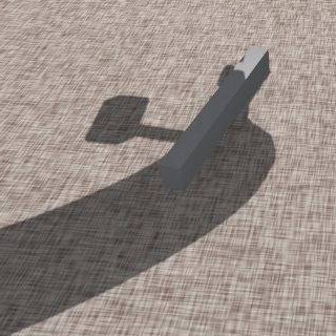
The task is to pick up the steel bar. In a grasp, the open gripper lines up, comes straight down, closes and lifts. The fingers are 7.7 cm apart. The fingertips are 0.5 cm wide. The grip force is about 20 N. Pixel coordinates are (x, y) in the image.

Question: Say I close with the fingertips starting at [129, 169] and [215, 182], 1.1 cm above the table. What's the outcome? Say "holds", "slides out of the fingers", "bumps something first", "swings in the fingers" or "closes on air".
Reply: swings in the fingers
